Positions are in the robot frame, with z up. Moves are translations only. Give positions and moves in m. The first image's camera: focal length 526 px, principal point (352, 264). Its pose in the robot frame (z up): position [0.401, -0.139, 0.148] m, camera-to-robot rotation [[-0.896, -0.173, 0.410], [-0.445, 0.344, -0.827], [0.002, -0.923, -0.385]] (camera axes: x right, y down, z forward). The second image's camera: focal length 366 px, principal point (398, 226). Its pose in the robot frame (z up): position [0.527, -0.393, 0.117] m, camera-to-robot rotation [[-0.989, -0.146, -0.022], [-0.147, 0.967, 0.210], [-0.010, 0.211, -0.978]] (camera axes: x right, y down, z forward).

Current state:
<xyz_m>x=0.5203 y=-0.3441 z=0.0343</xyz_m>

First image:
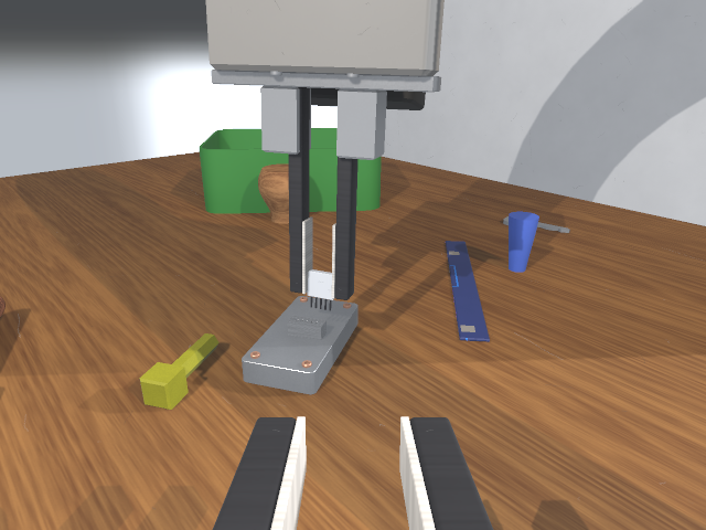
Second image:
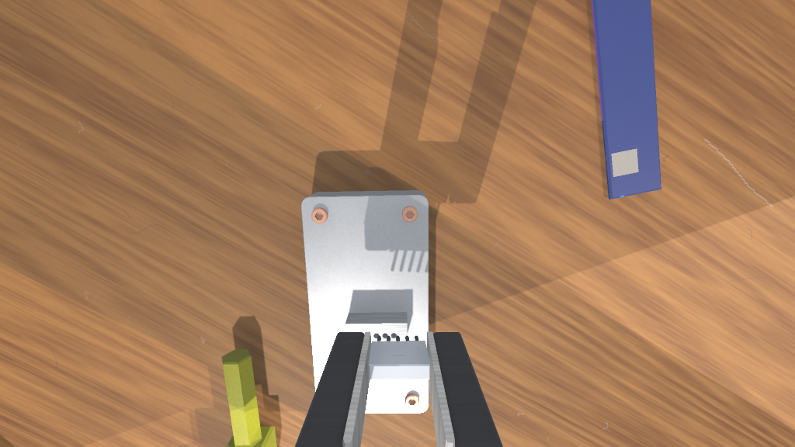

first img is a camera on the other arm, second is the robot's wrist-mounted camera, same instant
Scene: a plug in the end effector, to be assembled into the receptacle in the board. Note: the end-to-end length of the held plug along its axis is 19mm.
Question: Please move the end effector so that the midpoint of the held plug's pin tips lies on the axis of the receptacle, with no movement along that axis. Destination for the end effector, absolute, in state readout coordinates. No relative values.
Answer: x=0.5261 y=-0.3400 z=0.0343
